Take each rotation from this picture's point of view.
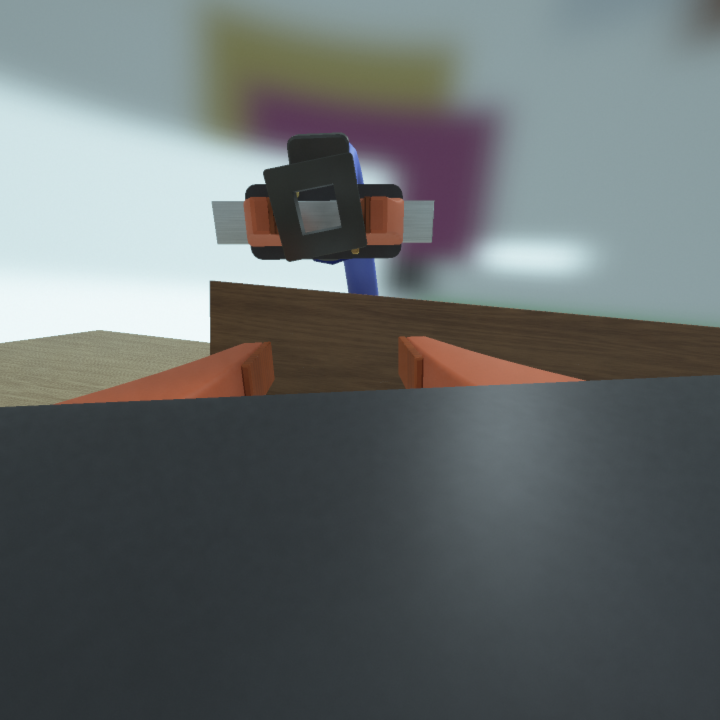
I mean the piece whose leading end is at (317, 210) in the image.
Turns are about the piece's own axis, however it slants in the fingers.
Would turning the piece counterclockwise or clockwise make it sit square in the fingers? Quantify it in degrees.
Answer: clockwise, 10 degrees
